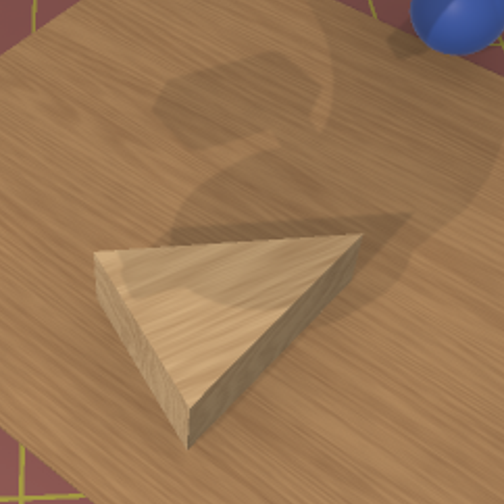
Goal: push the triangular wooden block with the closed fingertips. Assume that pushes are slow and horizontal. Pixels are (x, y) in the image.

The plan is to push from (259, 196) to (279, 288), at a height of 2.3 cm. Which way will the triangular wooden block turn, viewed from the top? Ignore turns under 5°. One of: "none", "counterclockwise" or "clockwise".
clockwise

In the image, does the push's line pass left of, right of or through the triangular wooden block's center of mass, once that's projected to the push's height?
Right of it

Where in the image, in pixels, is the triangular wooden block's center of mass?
(214, 316)

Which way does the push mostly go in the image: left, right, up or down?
down
